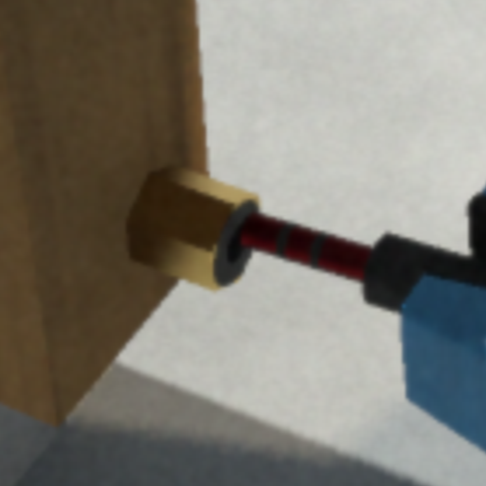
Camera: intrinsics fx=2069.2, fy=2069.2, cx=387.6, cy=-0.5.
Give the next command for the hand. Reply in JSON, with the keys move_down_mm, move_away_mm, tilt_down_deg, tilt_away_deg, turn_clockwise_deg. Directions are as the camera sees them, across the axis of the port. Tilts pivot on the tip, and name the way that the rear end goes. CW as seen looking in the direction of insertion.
{"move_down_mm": 1.6, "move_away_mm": 1.9, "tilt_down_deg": 3, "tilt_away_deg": 3, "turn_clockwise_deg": 0}
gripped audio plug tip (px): (245, 228)
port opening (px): (237, 243)
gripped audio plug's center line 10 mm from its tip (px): (340, 256)
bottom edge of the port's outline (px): (229, 263)
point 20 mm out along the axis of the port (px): (427, 314)
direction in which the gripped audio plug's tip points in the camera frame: [-0.89, -0.22, 0.40]
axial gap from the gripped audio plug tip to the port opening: 1.1 mm
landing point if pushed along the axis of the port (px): (235, 224)
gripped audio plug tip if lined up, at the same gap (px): (247, 247)
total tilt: 4°
